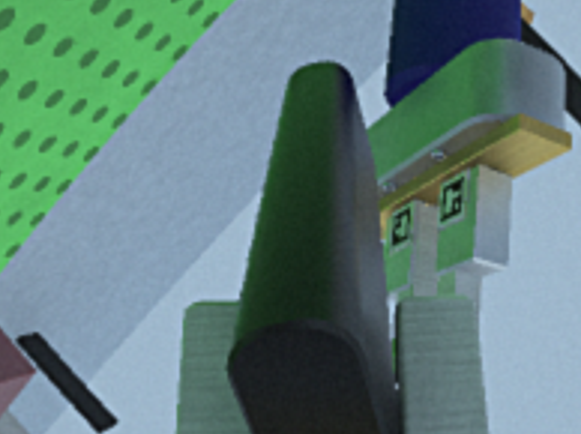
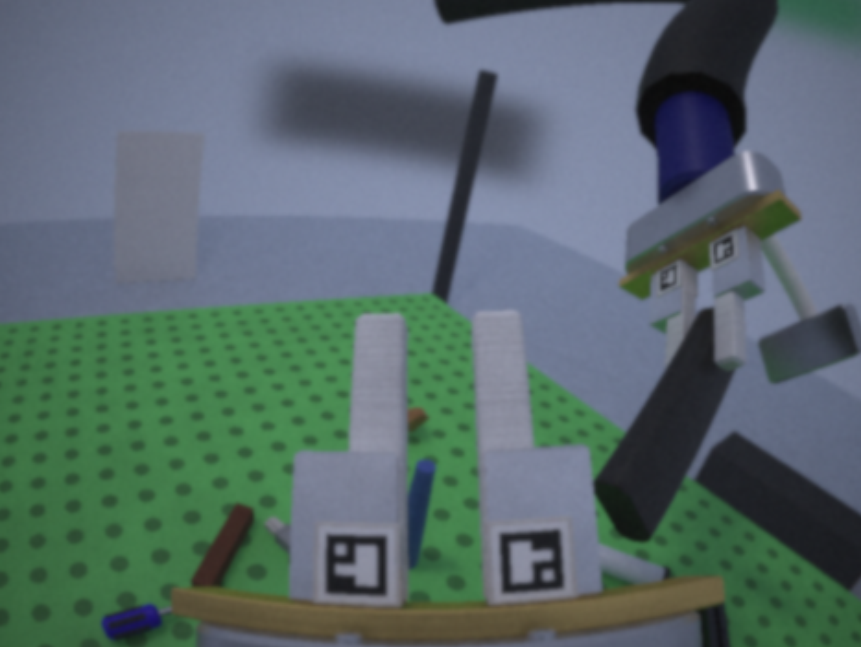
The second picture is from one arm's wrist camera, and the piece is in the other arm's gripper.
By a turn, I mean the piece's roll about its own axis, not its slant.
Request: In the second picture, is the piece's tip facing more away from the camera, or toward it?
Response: Toward
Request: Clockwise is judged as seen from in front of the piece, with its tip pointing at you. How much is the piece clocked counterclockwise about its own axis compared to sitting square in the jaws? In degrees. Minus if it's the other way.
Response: -13
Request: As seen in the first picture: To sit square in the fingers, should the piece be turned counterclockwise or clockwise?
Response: Clockwise
